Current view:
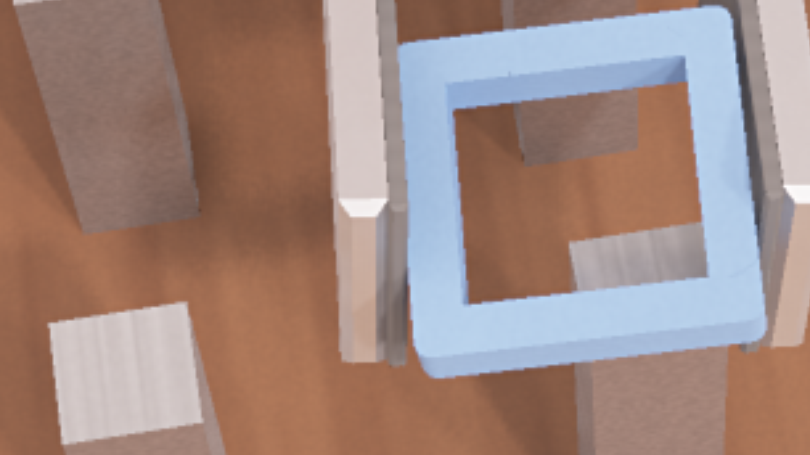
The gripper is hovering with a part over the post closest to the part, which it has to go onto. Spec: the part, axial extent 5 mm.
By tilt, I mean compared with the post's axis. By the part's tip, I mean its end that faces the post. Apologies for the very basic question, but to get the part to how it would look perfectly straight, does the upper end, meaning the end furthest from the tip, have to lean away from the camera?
Yes

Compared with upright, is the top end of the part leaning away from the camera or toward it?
toward

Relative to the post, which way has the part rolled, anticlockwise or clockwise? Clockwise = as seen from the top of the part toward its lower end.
clockwise

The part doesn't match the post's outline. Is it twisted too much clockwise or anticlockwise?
clockwise

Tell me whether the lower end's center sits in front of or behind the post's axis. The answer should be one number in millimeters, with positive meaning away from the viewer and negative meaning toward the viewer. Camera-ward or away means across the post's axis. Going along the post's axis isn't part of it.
-2.3

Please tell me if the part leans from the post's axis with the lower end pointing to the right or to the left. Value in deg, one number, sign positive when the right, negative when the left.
4.4

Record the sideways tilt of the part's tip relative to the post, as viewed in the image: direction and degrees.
Right, 4.4°
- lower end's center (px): (580, 203)
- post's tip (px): (647, 290)
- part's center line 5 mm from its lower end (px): (575, 179)
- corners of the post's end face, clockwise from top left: (568, 242), (702, 221), (728, 339), (591, 360)
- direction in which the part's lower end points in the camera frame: [0.08, 0.34, 0.94]
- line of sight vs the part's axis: 24.5°
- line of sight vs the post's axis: 29.4°
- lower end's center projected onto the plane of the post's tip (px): (585, 314)
